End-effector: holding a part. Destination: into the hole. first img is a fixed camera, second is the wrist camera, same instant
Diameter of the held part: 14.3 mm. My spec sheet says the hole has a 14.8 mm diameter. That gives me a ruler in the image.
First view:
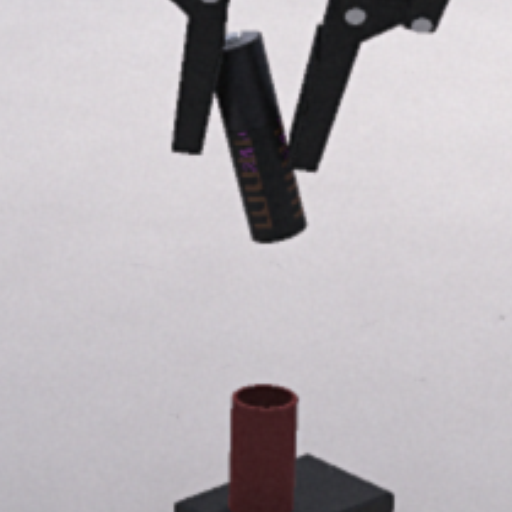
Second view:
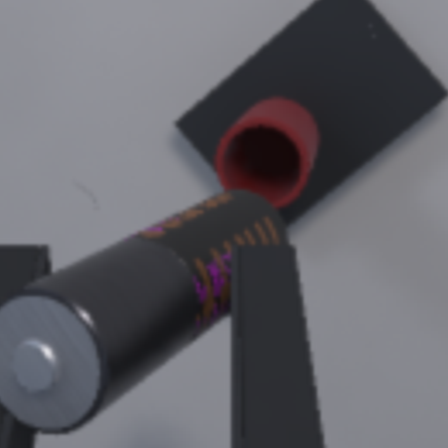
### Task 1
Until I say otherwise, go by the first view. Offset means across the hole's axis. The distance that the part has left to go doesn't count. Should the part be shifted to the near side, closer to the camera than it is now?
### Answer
No
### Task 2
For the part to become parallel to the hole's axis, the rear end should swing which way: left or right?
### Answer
right
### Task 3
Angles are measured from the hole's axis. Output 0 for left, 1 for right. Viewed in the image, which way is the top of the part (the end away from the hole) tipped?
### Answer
0
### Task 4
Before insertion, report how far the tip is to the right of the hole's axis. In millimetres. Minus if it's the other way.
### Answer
2
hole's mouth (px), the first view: (264, 396)
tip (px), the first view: (279, 232)
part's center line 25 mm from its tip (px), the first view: (256, 138)
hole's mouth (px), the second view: (261, 164)
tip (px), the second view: (241, 239)
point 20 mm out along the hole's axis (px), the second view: (248, 185)
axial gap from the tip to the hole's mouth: 45 mm
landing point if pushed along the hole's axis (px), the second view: (273, 178)
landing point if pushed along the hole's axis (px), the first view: (273, 400)
